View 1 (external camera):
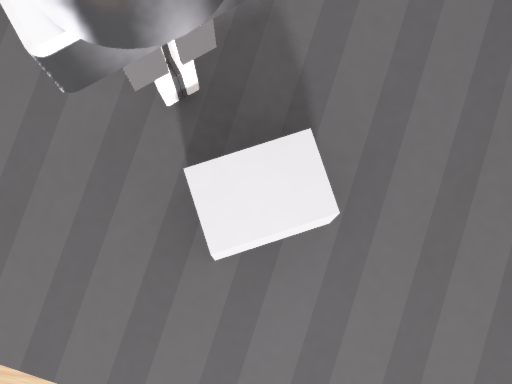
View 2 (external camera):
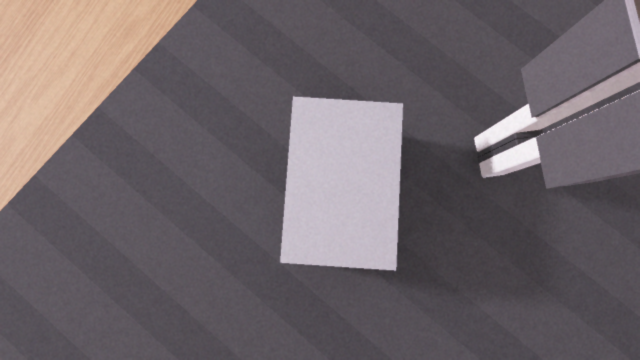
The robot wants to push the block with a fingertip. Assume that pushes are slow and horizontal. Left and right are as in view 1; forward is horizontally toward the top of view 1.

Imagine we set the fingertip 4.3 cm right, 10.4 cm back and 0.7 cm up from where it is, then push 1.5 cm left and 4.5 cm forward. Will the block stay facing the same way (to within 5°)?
No
